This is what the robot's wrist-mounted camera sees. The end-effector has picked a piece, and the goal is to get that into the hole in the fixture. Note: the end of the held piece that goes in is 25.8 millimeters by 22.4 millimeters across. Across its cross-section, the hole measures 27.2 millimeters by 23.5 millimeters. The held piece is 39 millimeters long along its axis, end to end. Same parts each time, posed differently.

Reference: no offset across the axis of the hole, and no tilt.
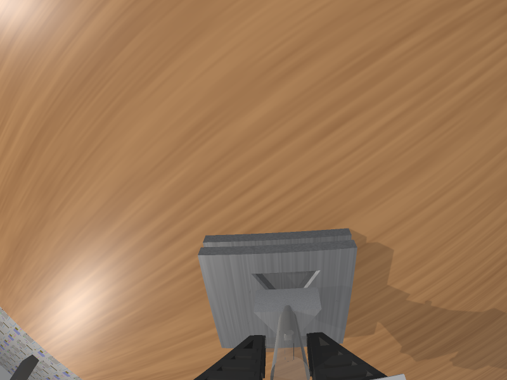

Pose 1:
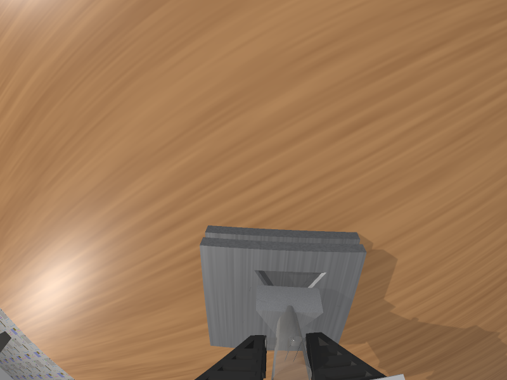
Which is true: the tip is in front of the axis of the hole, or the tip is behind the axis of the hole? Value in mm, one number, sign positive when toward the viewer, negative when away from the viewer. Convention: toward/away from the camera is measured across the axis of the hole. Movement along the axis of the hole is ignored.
-2

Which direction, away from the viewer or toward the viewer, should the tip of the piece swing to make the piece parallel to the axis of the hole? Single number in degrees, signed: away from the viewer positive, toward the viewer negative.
+7

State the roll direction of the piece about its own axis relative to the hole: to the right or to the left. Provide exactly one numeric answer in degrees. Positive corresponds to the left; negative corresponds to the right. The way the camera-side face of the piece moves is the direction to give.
-4

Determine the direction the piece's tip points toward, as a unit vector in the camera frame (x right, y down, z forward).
[0.01, -0.48, 0.88]

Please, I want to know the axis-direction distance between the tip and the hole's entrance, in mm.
5 mm
